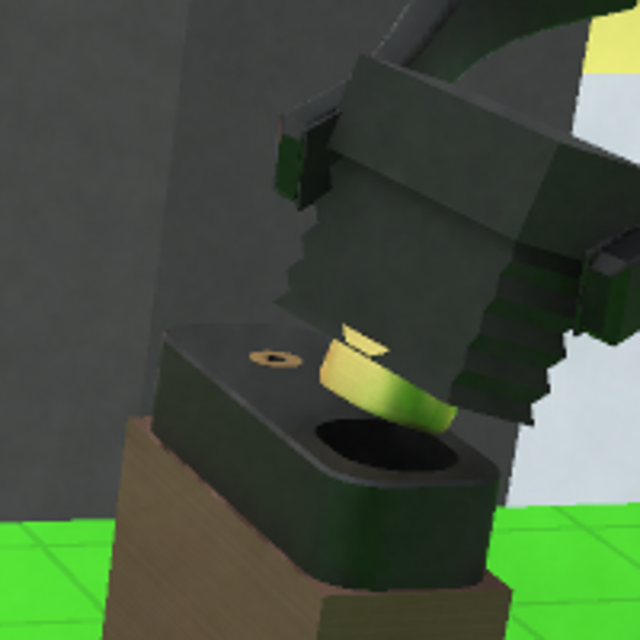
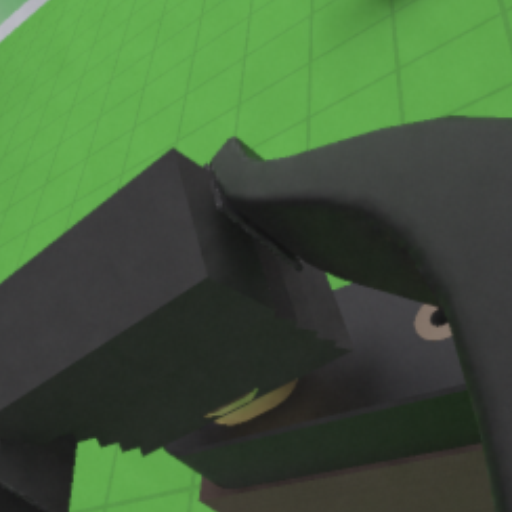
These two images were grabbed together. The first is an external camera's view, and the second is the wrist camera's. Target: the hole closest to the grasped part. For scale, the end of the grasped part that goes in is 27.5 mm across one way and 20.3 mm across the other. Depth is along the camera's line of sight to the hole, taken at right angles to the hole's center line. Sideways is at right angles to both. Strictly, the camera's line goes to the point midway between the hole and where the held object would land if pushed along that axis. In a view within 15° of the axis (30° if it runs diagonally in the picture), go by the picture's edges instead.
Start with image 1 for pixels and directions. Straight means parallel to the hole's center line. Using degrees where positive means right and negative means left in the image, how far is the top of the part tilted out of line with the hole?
15°
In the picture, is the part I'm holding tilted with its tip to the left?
Yes
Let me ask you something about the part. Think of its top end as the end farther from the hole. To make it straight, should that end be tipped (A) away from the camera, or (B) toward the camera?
B
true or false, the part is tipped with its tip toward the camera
true
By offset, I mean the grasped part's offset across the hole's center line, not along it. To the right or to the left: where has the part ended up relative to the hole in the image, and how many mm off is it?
To the left, 2.0 mm
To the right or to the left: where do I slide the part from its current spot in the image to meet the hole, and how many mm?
To the right, 2.0 mm
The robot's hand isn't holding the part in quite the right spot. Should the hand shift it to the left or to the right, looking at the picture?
It should shift it to the right.
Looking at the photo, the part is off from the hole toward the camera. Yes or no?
No
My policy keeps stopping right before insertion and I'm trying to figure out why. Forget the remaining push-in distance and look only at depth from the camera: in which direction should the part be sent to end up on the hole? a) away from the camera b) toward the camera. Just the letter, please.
b
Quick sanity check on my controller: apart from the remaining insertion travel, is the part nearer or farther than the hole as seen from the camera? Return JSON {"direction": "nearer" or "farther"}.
{"direction": "farther"}
